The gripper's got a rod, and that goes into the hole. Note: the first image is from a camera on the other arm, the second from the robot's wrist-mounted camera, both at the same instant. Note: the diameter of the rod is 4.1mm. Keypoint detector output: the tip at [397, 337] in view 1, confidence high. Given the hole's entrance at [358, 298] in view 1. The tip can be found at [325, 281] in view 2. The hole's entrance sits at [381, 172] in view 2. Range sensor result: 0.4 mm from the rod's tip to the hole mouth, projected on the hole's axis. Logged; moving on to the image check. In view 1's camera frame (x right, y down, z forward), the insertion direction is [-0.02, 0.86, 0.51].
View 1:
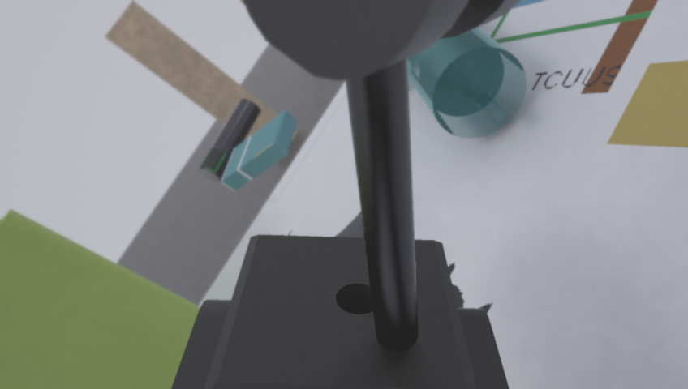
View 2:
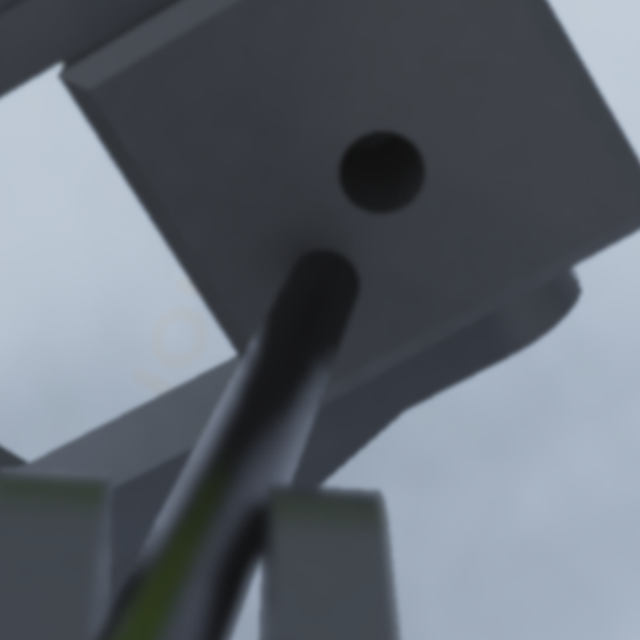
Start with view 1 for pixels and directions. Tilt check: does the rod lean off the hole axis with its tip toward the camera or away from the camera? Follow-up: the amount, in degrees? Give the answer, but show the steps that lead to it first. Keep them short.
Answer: If it were straight, the rod would be seen about 45° from end-on
It's seen about 36° from end-on
Its tail end leans 45 - 36 = 9° toward the camera, so its tip points away from the camera
Answer: Away, 9°

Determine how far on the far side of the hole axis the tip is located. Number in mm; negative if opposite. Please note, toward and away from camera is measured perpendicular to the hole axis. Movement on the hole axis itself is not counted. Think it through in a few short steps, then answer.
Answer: View 1: tip at [397, 337], hole at [358, 298]
View 2: tip at [325, 281], hole at [381, 172]
Let g be the gap along the axis, d the offset away from view 1's camera, and s the offset to the right in view 1
s ≈ 4.2 mm
In view 1 it looks -3.5 mm out along the axis: 0.75 g + 0.66 d - 0.03 s = -3.5
In view 2 it looks -4.9 mm across the axis (right is positive): 0.99 d + 0.14 s = -4.9
Solving: g = 0.4 mm, d = -5.5 mm
Answer: -5.5

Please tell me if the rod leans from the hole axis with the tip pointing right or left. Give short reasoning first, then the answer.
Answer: Tip at [397, 337]
20 mm back along its center line: [384, 170]
If it were straight, that would be at [416, 151]
The difference has a component of 32.0 px left
At about 13.29 px/mm, that's 32.0 / 13.29 = 2.4 mm
Its tail end leans asin(2.4 / 20) = 7° that way, so its tip points right
Answer: Right

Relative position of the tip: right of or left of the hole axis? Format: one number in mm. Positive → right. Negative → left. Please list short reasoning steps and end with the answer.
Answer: Tip at [397, 337], hole at [358, 298]
Gap along the axis ≈ 0.4 mm
Pushed straight in, it lands at [397, 340]
Its miss has a component of 41.6 px right
Scale that way ≈ 9.8 px/mm
Offset = 41.6 / 9.8 = 4.2 mm
Answer: 4.2
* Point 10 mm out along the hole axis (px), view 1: [362, 220]
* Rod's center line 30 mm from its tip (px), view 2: [226, 502]
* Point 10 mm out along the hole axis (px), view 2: [399, 227]
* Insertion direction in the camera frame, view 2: [0.05, -0.24, 0.97]
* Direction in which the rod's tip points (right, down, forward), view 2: [0.23, -0.20, 0.95]
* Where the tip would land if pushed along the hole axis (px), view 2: [325, 278]
